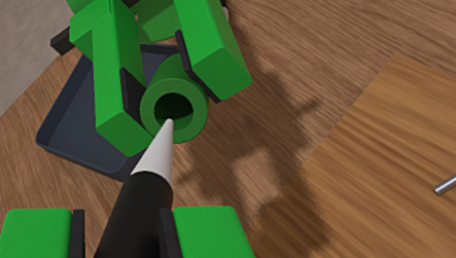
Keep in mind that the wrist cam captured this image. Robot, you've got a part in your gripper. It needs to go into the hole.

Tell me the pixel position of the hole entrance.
(173, 111)

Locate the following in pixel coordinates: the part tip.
(169, 122)

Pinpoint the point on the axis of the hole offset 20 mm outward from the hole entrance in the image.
(167, 132)

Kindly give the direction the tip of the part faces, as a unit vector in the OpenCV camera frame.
[0.19, -0.27, 0.94]

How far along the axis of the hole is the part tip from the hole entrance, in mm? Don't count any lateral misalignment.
11.5 mm

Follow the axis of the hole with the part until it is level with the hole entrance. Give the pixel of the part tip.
(173, 111)

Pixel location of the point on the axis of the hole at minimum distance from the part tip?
(170, 122)

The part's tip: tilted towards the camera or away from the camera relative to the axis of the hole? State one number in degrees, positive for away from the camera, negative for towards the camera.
-5

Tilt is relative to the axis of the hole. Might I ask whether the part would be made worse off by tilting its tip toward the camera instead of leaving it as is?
Yes

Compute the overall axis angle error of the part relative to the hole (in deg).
5 degrees
